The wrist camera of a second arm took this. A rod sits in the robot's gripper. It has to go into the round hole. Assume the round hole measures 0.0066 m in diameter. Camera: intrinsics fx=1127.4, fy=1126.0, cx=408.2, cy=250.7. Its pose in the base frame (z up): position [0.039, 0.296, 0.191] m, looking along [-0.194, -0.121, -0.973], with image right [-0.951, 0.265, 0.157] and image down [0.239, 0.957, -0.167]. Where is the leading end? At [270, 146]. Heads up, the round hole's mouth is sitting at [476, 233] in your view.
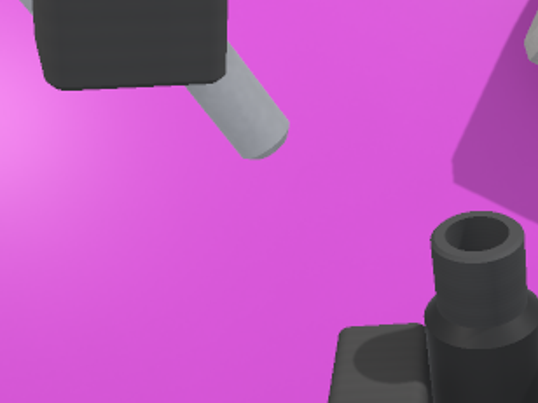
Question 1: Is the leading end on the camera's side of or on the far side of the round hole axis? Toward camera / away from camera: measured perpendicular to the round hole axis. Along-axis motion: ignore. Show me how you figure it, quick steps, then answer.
Leading end at [270, 146], round hole at [476, 233]
Gap along the axis ≈ 15.8 mm
Pushed straight in, it lands at [297, 289]
Its miss has a component of 32.8 px towards the camera
Scale that way ≈ 5.54 px/mm
Offset = 32.8 / 5.54 = 5.9 mm
=> Camera's side
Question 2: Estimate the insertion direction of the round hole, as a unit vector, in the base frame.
[0.00, 0.75, -0.66]
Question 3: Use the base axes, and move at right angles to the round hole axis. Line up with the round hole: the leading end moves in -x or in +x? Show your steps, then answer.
Move right ≈ 18.4 mm, along [-0.98, 0.14, 0.16]
Move away from the camera ≈ 5.9 mm, along [-0.21, -0.64, -0.74]
x: 18.4 × -0.98 + 5.9 × -0.21 = -19.3 mm
=> -x
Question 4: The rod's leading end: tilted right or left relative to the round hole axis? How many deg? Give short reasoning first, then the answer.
Leading end at [270, 146]
10 mm back along its center line: [202, 58]
If it were straight, that would be at [251, 42]
The difference has a component of 51.3 px left
At about 11.8 px/mm, that's 51.3 / 11.8 = 4.3 mm
Its back end leans asin(4.3 / 10) = 25° that way, so its leading end points right
=> Right, 25°
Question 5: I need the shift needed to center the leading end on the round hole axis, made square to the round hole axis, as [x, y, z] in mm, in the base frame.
[-19.3, -1.2, -1.4]
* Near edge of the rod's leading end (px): [270, 155]
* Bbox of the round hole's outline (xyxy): [444, 216, 509, 251]
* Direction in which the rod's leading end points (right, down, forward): [0.52, 0.70, 0.49]
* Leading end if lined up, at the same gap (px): [466, 92]
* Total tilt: 26°
